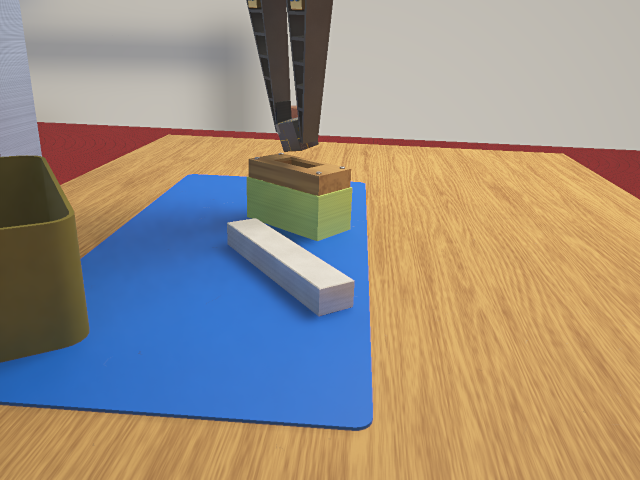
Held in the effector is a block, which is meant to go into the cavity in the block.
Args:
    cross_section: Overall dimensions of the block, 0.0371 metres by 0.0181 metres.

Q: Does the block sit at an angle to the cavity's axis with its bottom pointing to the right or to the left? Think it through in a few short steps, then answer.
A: Bottom at (300, 148)
20 mm back along its center line: (294, 126)
If it were straight, that would be at (301, 125)
The difference has a component of 7.1 px to the left
At about 1.13 px/mm, that's 7.1 / 1.13 = 6.3 mm
Its rear end leans asin(6.3 / 20) = 18° that way, so its bottom points to the right
=> Right
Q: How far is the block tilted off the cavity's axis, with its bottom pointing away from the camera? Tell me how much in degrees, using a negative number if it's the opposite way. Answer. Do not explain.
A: -4
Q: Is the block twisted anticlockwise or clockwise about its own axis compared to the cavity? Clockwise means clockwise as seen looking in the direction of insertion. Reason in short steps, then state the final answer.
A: Across its bottom, its midline runs from (292, 151) to (309, 145)
Matched to the cavity, that would run from (294, 151) to (307, 145)
So it's rolled about 19° clockwise
=> Clockwise
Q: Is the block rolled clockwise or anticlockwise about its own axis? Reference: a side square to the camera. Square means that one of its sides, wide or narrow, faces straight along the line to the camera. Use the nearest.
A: Anticlockwise
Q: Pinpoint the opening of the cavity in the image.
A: (299, 162)
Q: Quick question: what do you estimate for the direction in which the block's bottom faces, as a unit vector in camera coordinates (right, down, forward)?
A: [0.29, 0.92, 0.27]
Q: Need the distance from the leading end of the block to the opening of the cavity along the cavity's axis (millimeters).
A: 10.9 mm
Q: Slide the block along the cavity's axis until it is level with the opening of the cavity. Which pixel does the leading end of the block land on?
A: (300, 160)
